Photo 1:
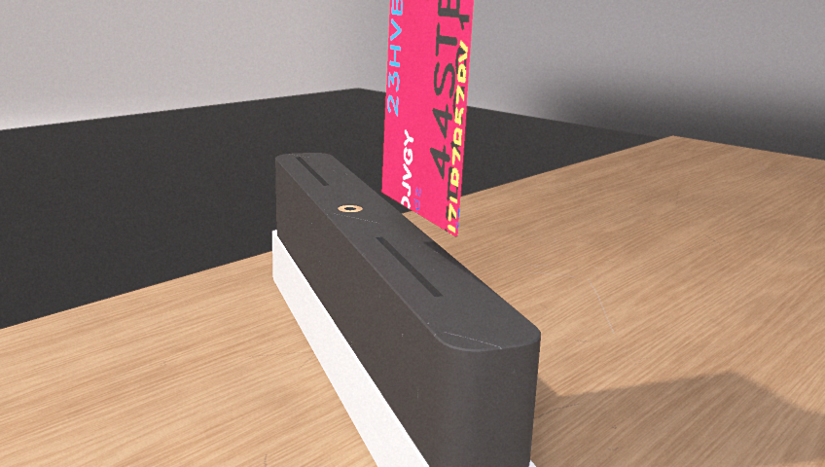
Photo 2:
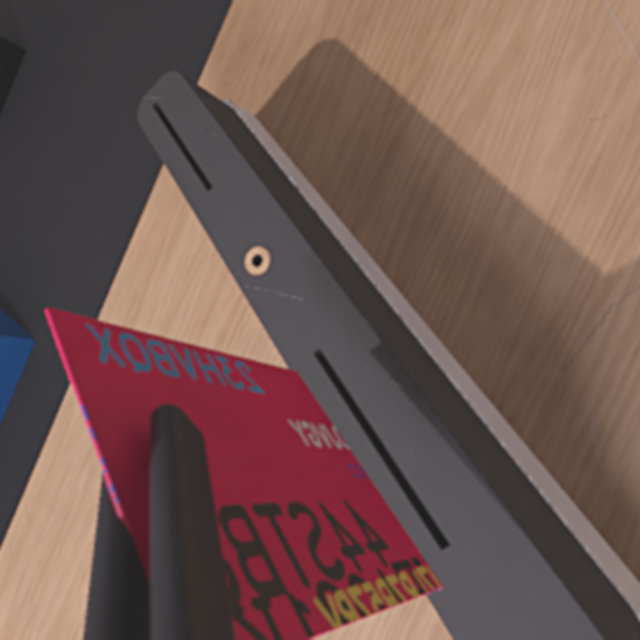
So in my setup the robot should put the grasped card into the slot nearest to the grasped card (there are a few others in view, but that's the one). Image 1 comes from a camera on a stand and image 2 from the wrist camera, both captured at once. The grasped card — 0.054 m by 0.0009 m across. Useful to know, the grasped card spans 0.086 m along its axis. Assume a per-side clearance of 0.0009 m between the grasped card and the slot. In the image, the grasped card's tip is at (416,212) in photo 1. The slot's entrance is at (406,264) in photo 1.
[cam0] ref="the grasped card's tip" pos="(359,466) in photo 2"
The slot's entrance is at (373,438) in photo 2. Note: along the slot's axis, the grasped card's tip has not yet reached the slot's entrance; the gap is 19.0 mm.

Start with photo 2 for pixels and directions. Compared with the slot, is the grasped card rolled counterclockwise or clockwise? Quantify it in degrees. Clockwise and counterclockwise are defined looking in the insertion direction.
counterclockwise, 3°
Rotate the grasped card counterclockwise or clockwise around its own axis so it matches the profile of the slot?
clockwise
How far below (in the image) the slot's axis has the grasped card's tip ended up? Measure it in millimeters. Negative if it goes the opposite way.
6.3
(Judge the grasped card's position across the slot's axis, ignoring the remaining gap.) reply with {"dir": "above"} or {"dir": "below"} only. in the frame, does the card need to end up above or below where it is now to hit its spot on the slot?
{"dir": "above"}
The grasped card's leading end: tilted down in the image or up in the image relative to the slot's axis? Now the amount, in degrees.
down, 2°
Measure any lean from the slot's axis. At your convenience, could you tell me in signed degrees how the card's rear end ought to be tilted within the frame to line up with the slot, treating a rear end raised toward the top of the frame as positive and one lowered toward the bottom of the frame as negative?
-2°
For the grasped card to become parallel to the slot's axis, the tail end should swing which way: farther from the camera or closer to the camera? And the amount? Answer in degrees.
farther, 1°
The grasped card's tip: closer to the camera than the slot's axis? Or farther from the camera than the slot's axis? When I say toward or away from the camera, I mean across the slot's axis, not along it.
closer
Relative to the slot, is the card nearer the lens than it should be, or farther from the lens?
Nearer
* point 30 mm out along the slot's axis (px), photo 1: (409,171)
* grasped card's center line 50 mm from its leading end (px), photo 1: (425,42)
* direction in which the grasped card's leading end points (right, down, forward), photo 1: [-0.05, 0.96, 0.27]
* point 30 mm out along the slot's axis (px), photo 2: (321,437)
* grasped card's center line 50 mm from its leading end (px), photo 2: (243,461)
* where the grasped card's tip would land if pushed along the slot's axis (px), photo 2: (390,464)
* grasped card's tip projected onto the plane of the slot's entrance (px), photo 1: (414,271)
